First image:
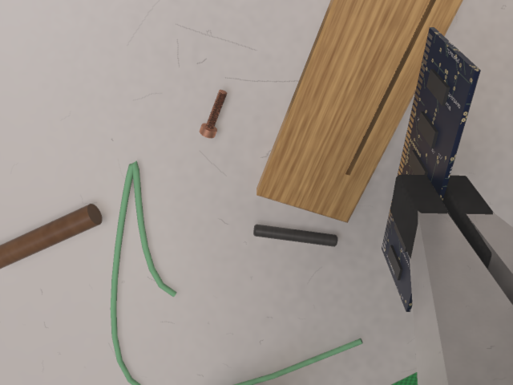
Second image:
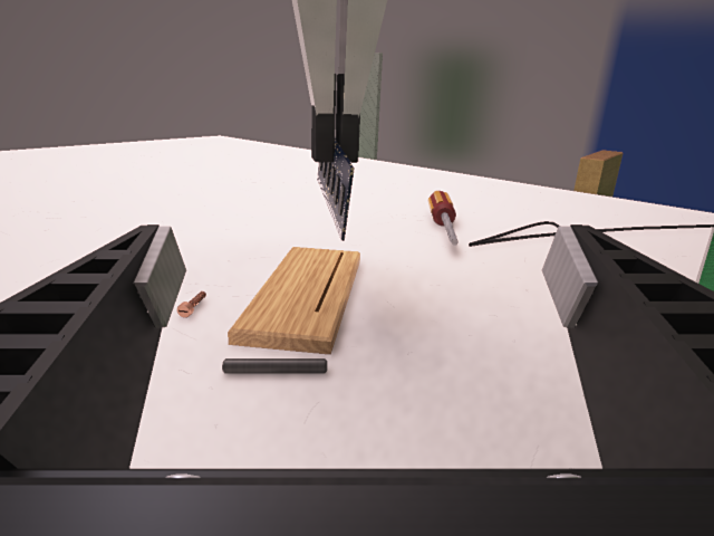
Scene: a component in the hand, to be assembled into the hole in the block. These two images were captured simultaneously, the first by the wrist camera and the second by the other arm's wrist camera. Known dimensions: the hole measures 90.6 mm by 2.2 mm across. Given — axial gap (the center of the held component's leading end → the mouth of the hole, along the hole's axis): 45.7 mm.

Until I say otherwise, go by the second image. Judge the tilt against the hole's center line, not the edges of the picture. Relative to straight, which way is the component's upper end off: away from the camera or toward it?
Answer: Its upper end is off toward the camera.

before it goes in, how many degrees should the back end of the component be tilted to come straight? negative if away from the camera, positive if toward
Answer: -6°

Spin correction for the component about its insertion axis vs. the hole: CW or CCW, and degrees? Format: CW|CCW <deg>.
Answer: CW 18

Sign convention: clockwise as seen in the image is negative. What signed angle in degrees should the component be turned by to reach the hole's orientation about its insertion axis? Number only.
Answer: -18

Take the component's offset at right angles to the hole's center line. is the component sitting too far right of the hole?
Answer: no

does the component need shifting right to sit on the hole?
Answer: yes

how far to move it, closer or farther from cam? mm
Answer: farther, 11 mm

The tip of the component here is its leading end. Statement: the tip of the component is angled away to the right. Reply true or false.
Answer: false

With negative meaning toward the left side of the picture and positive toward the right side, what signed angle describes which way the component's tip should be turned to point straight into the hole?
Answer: +5°
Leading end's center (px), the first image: (403, 153)
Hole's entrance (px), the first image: (391, 85)
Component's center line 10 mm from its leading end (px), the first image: (412, 169)
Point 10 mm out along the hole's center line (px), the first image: (396, 93)
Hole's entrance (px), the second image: (331, 277)
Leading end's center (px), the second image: (328, 205)
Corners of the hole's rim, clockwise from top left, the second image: (340, 253), (343, 253), (319, 310), (315, 310)
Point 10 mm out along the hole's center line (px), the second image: (331, 261)
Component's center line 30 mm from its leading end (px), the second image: (335, 149)
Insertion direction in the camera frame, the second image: [-0.04, 0.93, 0.36]
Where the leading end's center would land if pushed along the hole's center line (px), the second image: (327, 285)
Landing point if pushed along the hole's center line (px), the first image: (378, 108)
